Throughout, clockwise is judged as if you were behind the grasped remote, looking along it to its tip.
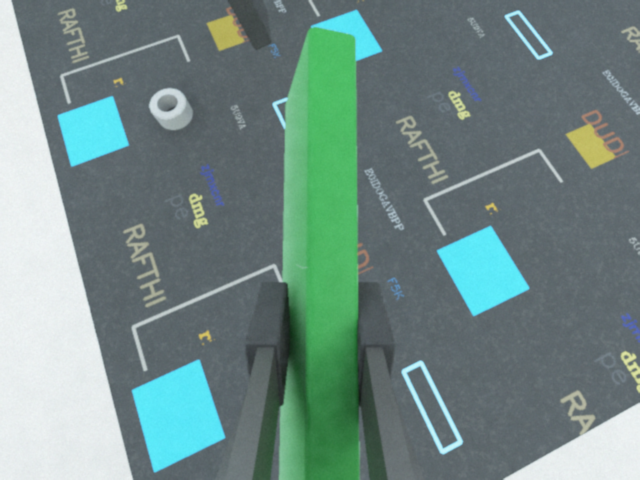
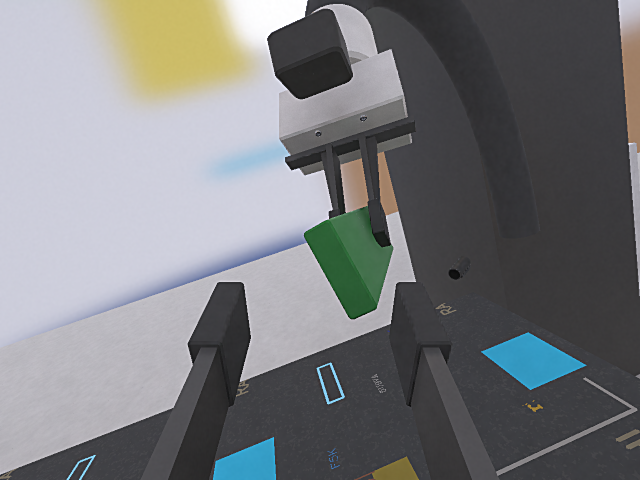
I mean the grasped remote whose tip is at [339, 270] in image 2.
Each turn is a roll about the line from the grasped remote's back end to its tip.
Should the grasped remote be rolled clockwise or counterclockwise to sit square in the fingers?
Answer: counterclockwise

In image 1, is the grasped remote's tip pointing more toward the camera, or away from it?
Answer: away
